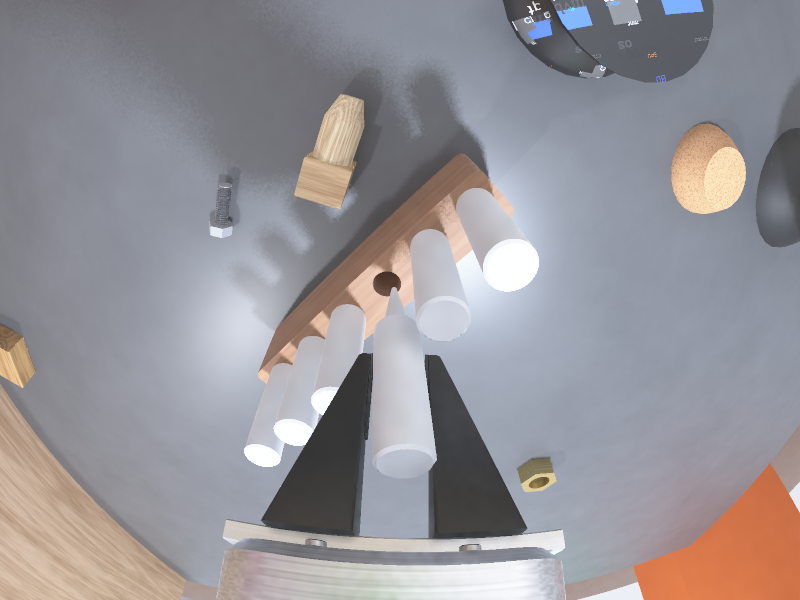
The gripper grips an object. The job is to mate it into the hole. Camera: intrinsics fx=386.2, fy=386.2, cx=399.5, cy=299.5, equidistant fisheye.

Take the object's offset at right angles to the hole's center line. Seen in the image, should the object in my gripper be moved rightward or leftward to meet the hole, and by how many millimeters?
Leftward, 3.2 mm
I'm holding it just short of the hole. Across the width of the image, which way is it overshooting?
To the right.
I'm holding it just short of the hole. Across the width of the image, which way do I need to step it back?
To the left.
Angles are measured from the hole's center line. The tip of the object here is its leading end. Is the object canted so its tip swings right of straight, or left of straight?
Left
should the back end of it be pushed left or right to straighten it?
left
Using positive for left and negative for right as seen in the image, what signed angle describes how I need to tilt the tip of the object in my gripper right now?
-2°
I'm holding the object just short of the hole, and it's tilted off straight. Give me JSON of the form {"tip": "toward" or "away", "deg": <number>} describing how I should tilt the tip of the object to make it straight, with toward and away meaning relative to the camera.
{"tip": "away", "deg": 2}
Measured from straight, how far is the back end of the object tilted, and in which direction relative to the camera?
2°, away from the camera
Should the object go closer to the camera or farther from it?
Farther
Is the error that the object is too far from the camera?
No
